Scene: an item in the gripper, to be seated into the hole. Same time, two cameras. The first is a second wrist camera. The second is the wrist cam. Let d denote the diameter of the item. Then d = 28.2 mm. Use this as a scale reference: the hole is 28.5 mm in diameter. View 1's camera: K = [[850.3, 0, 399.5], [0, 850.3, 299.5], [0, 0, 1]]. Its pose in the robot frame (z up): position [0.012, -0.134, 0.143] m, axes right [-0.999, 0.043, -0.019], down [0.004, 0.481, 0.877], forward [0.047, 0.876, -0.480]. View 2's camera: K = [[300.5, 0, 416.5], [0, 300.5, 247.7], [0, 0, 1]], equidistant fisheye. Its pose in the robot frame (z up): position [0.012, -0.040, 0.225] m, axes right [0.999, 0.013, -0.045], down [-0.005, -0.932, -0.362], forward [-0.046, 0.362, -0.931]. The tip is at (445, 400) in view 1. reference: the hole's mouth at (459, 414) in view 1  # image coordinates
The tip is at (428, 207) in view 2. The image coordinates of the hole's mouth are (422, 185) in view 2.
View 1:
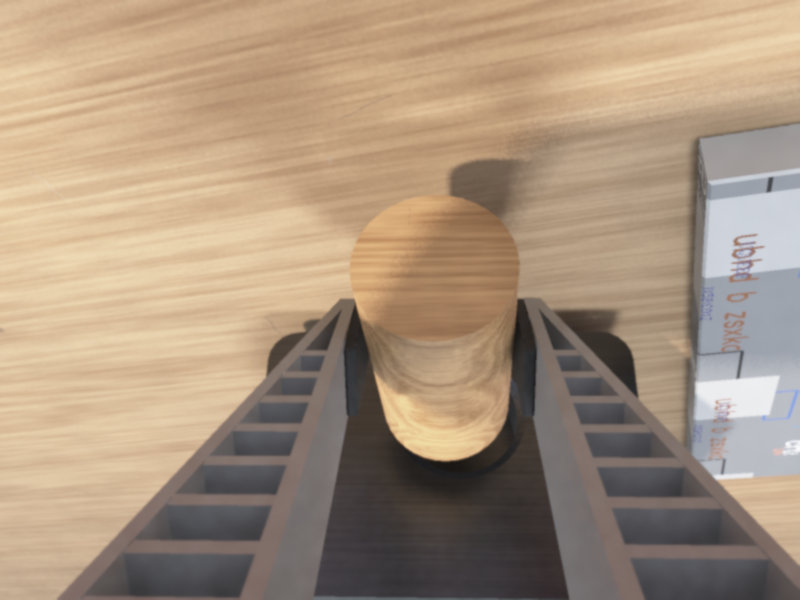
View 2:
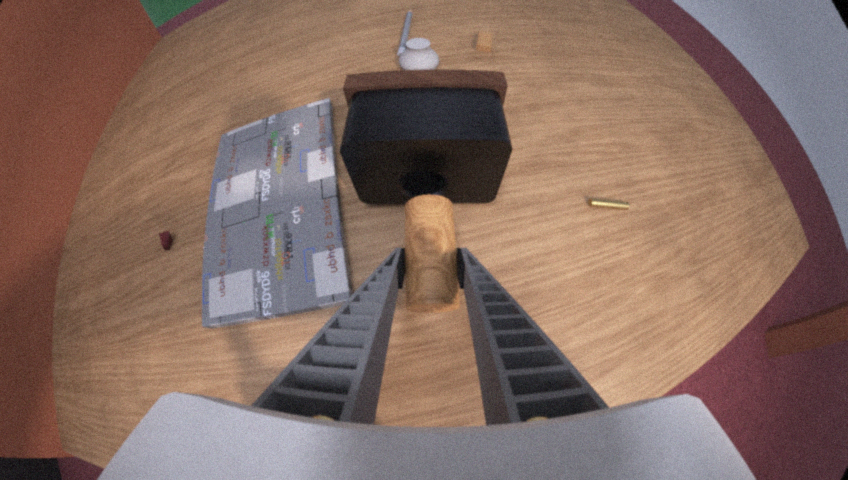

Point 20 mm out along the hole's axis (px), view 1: (461, 381)
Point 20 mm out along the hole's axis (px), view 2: (422, 213)
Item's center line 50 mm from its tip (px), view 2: (432, 290)
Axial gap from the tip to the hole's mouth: 17 mm
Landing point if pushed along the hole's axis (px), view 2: (428, 182)
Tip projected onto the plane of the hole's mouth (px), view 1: (445, 427)
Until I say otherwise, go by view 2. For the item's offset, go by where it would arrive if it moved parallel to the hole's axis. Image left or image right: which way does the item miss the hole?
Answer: Image right
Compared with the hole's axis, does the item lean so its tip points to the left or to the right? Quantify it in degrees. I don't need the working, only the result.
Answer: Left, 2 degrees
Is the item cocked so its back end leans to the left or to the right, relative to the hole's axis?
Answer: Right
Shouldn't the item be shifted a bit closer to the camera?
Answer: No
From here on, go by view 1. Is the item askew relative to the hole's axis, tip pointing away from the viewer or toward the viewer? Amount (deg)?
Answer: 0 degrees
